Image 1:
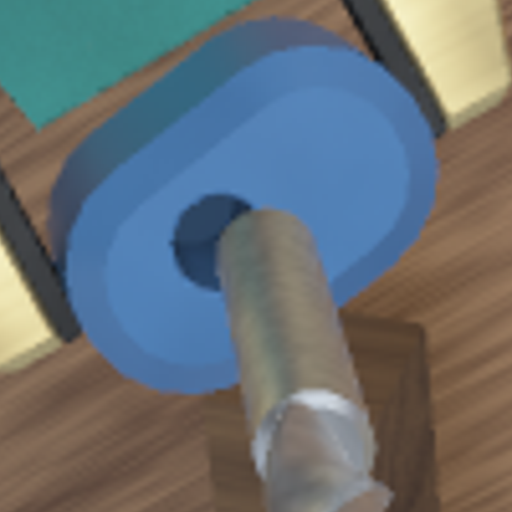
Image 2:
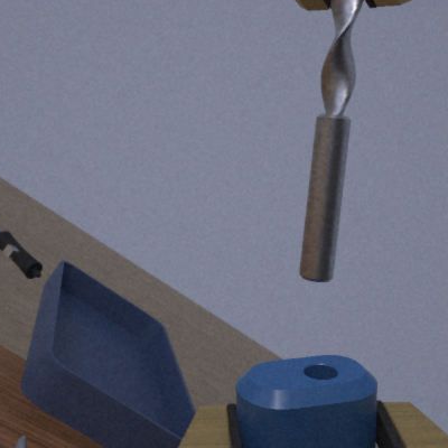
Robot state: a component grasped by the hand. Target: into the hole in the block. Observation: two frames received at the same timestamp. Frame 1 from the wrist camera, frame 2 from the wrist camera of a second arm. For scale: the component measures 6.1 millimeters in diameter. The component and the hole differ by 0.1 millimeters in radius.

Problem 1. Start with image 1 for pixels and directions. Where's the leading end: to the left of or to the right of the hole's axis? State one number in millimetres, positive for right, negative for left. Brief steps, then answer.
Leading end at (266, 254), hole at (220, 243)
Gap along the axis ≈ 19.3 mm
Pushed straight in, it lands at (222, 196)
Its miss has a component of 2.0 px right
Scale that way ≈ 15.02 px/mm
Offset = 2.0 / 15.02 = 0.1 mm
Answer: 0.1

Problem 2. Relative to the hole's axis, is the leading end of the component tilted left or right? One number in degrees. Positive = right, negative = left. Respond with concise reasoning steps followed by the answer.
Leading end at (266, 254)
30 mm back along its center line: (316, 456)
If it were straight, that would be at (356, 373)
The difference has a component of 38.5 px left
At about 19.9 px/mm, that's 38.5 / 19.9 = 1.9 mm
Its rear end leans asin(1.9 / 30) = 4° that way, so its leading end points right
Answer: 4

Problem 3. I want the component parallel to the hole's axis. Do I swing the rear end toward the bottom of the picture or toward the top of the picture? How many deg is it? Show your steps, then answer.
Leading end at (266, 254)
30 mm back along its center line: (316, 456)
If it were straight, that would be at (356, 373)
The difference has a component of 85.0 px toward the bottom of the picture
At about 20.05 px/mm, that's 85.0 / 20.05 = 4.2 mm
Its rear end leans asin(4.2 / 30) = 8° that way, so its leading end points toward the top of the picture
Answer: 8 degrees up

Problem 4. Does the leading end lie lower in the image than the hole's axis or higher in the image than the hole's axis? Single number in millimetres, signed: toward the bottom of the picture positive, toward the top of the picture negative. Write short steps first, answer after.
Leading end at (266, 254), hole at (220, 243)
Gap along the axis ≈ 19.3 mm
Pushed straight in, it lands at (222, 196)
Its miss has a component of 47.6 px toward the top of the picture
Scale that way ≈ 15.11 px/mm
Offset = 47.6 / 15.11 = 3.2 mm
Answer: -3.2

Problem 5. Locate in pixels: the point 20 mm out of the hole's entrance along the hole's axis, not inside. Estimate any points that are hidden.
(265, 309)

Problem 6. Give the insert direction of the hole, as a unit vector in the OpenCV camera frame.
[-0.04, 0.01, 1.00]

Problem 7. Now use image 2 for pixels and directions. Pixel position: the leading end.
(315, 279)

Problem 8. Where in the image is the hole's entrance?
(320, 371)

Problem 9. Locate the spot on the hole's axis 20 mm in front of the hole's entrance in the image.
(321, 270)

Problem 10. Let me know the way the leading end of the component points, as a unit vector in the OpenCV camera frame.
[-0.10, 0.99, 0.08]

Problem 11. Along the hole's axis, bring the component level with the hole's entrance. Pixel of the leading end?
(315, 378)

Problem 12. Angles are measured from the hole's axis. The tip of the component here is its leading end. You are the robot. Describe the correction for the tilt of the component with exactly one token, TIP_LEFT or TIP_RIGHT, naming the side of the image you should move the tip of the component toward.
TIP_RIGHT

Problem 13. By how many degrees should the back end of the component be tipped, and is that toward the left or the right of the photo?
6°, toward the left.
